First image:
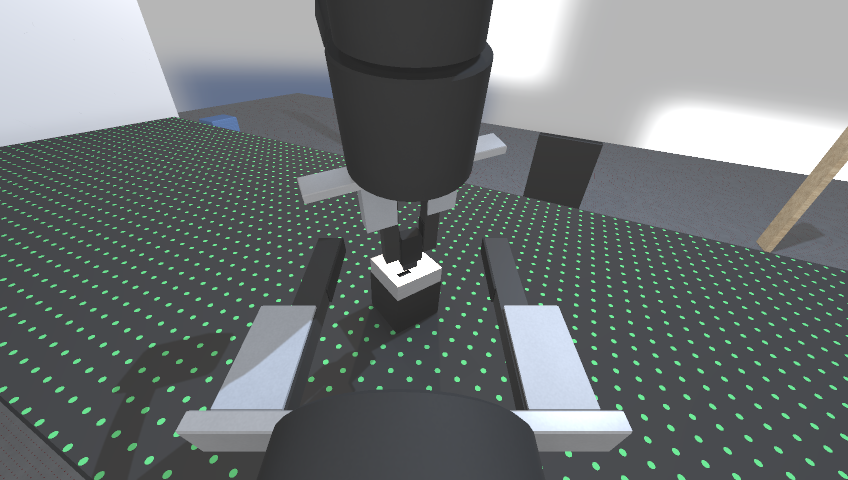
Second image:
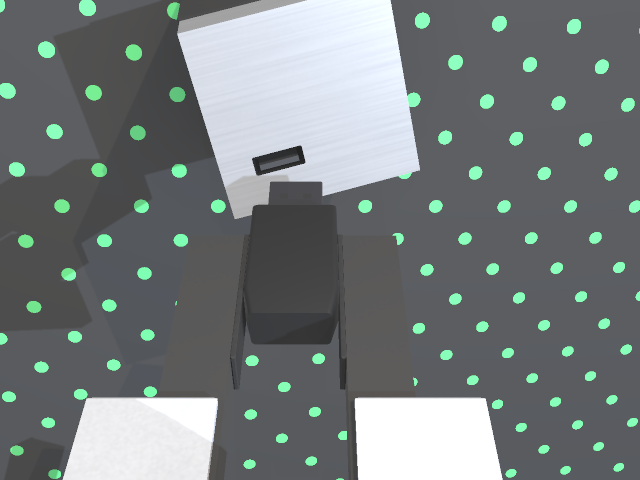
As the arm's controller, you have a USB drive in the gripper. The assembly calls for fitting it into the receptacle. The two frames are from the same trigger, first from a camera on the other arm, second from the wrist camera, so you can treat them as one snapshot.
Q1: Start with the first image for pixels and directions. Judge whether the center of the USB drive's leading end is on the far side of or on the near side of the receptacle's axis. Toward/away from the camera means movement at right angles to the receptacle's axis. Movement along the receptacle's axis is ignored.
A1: near side

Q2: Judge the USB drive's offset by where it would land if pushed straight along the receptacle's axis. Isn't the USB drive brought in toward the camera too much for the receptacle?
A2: Yes

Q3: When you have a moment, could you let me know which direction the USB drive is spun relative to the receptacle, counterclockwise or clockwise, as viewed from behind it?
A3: Clockwise

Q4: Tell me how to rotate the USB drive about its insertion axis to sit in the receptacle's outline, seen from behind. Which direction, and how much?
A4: Counterclockwise, 12 degrees

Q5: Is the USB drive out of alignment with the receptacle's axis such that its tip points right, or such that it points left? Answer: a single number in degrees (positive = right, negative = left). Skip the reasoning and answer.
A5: 1

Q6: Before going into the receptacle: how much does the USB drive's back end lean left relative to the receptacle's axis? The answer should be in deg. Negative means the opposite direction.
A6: 1

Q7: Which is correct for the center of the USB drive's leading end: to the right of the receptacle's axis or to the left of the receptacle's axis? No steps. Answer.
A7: right

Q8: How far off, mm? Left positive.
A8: -4.4 mm

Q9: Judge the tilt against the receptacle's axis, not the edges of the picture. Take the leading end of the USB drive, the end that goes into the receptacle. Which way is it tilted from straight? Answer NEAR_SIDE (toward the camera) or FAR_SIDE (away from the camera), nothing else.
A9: FAR_SIDE

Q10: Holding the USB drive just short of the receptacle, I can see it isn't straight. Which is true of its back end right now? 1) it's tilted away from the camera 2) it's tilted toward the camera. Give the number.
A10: 2
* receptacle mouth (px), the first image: [404, 273]
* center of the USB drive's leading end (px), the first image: [409, 266]
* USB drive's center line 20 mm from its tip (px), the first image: [409, 252]
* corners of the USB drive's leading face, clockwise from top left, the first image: [401, 267], [414, 262], [417, 266], [403, 271]
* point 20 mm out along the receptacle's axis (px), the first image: [404, 255]
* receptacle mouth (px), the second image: [278, 160]
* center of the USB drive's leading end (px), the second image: [296, 188]
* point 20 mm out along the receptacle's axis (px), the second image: [287, 192]
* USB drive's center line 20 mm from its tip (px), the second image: [294, 245]
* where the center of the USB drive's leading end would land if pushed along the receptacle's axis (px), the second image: [292, 174]
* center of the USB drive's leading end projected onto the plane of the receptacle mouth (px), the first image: [409, 275]
